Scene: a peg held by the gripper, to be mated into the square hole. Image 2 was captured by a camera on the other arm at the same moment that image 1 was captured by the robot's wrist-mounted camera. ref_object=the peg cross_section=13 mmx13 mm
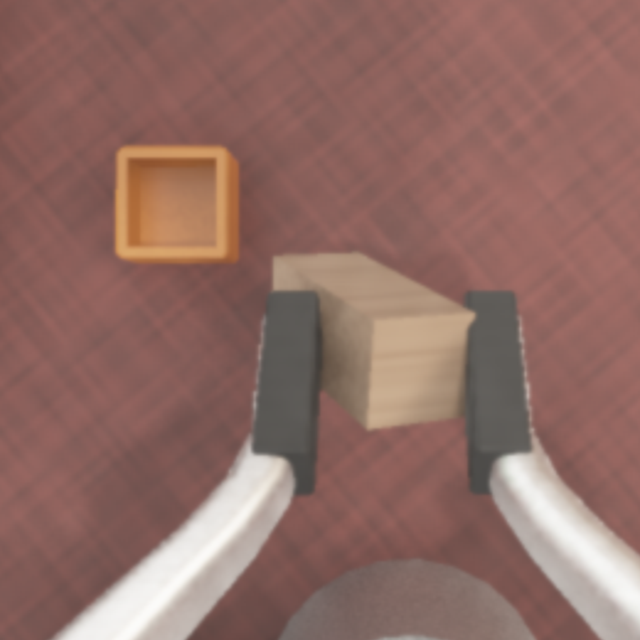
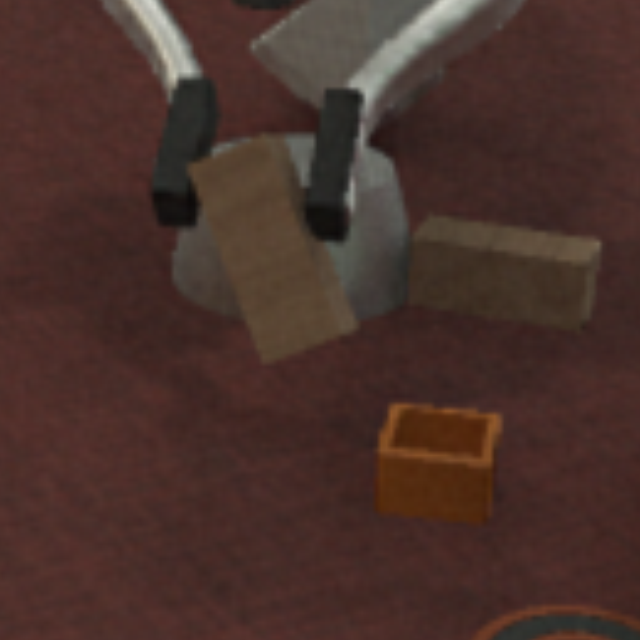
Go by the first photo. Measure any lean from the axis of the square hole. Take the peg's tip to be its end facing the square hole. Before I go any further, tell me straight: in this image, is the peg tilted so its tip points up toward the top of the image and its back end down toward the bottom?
Yes
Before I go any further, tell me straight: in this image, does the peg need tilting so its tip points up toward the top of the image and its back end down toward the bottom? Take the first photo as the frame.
No
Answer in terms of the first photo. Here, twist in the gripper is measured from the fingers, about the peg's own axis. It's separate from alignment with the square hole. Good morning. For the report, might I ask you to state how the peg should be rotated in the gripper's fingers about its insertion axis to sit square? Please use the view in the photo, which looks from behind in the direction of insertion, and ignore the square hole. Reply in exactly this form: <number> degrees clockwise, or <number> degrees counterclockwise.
5 degrees counterclockwise
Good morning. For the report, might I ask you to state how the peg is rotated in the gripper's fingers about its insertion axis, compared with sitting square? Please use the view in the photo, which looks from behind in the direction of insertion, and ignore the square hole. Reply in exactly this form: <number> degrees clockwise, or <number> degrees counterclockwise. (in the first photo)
5 degrees clockwise
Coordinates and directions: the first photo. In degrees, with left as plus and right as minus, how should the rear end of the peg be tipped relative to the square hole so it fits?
+27°
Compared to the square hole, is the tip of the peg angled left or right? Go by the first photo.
Left.
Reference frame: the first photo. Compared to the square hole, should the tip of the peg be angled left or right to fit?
Right.
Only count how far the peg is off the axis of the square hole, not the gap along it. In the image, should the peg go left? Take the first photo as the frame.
Yes
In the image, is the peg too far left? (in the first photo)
No
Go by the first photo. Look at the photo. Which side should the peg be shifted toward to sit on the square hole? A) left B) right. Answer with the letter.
A
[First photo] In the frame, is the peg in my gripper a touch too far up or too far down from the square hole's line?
down
